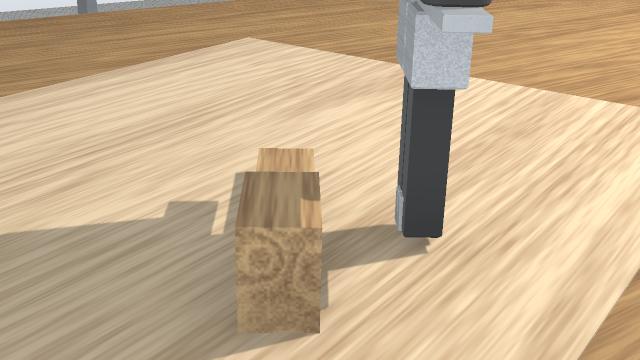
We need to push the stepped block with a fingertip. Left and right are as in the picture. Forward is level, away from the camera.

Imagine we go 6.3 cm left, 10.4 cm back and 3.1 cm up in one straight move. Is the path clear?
No.
